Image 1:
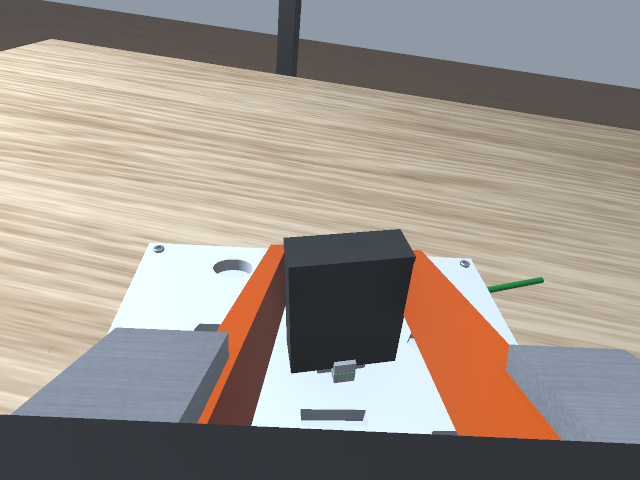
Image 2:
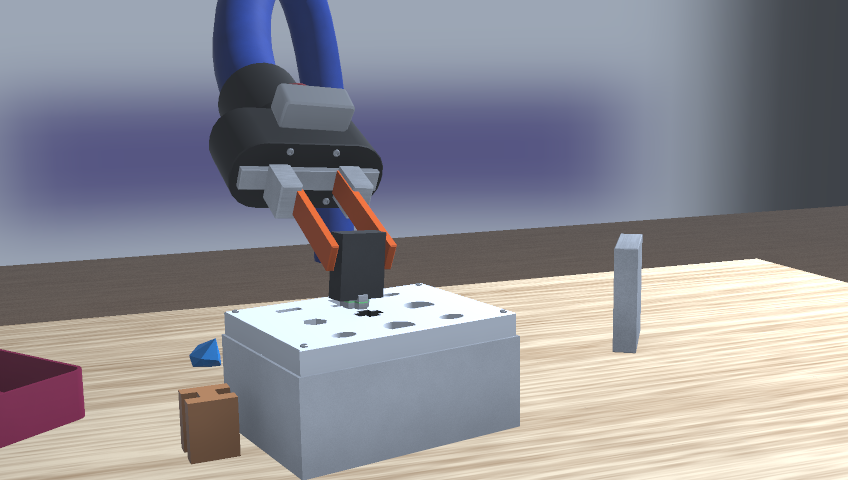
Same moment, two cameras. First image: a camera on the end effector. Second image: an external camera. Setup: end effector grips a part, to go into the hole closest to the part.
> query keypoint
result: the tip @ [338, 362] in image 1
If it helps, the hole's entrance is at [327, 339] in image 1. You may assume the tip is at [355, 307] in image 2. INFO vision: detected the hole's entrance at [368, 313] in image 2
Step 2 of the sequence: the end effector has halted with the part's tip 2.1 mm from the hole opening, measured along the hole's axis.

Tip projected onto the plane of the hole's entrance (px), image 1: [338, 366]
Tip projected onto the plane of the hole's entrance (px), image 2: [355, 310]

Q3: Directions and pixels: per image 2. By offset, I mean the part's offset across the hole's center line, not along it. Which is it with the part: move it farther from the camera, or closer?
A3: Move it closer to the camera, 8.7 mm.

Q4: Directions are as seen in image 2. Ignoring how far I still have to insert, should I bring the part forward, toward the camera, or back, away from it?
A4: I should bring it forward.

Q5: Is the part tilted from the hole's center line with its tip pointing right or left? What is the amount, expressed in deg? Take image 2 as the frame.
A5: Left, 4 degrees

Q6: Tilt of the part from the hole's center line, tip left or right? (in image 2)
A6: Left
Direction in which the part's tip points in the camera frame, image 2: [-0.05, 0.99, 0.13]

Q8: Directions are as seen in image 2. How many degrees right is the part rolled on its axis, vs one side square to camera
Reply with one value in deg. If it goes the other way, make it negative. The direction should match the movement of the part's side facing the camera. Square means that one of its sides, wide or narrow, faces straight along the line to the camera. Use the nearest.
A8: 36
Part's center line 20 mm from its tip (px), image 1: [342, 320]

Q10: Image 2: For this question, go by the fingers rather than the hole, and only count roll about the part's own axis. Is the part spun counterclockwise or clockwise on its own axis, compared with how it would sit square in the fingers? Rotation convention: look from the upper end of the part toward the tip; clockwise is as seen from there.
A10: Counterclockwise
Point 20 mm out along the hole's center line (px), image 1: [334, 298]

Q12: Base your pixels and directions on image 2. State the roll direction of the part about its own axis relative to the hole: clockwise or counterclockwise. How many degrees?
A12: Counterclockwise, 6 degrees

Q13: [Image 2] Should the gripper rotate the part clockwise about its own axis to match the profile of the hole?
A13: Yes

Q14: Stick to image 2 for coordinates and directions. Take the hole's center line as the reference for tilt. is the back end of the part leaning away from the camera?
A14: yes

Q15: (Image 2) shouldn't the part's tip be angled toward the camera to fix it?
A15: no
